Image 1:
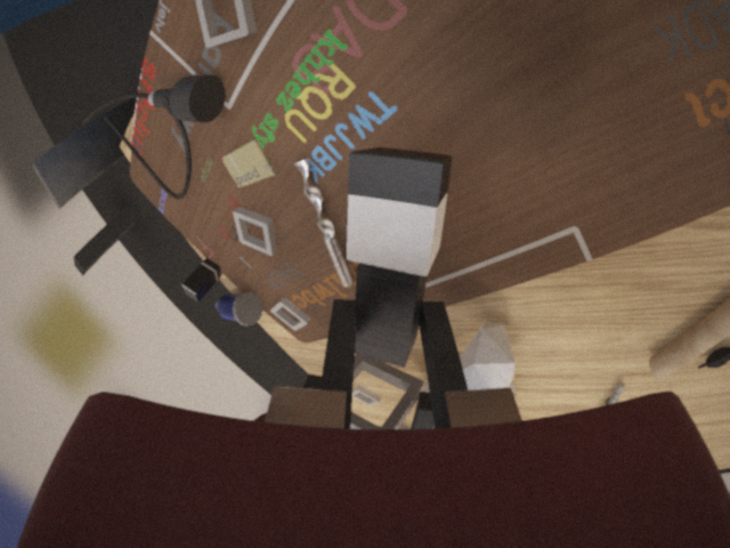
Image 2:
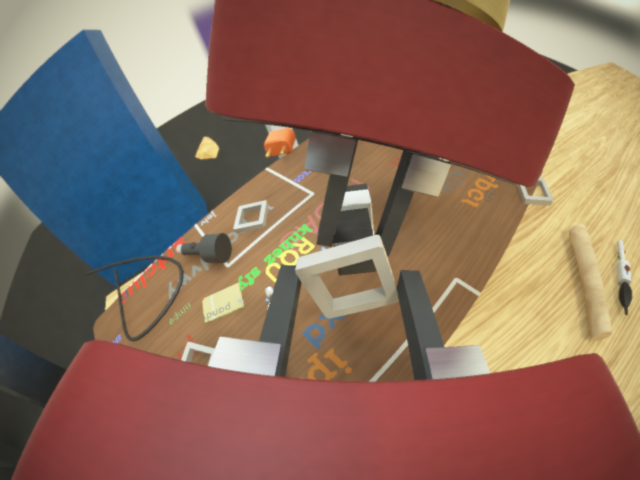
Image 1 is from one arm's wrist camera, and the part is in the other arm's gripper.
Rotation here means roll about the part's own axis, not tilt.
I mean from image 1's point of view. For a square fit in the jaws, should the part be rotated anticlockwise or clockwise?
Anticlockwise
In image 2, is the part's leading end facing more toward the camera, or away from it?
Away
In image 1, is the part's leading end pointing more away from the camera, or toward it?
Toward
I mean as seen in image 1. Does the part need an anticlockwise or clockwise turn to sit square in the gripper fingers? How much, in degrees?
Anticlockwise, 23 degrees
